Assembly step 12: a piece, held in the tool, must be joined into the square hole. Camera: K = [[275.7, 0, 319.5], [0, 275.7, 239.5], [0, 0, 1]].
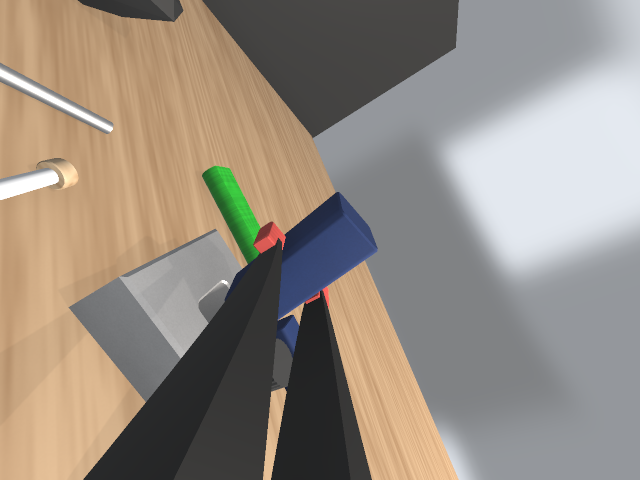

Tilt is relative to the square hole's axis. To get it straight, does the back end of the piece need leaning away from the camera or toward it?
Away from the camera
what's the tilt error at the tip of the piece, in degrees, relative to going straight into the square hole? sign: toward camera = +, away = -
-2°
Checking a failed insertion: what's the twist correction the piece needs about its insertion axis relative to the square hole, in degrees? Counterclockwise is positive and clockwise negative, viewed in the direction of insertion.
-14°
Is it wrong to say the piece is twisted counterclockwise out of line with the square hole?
No
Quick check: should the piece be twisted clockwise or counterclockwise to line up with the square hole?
clockwise
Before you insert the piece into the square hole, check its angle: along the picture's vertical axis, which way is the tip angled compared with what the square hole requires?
Down
